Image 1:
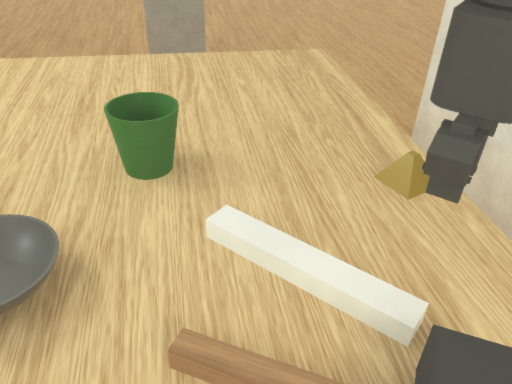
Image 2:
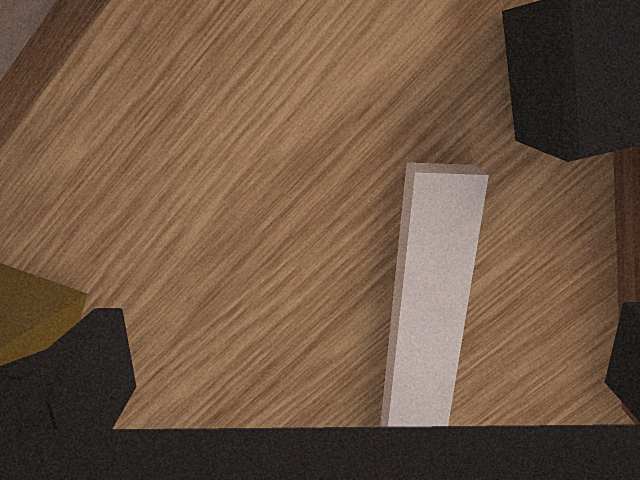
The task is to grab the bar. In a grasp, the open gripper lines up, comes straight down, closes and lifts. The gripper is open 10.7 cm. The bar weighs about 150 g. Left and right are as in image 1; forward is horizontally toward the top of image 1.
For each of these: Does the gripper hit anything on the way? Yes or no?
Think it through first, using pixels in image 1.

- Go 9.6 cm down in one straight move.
Path of the gripper's tip: (463, 160) to (431, 256)
Height above the table: 14.1 cm to 4.5 cm
Nothing is in the way.
Answer: No
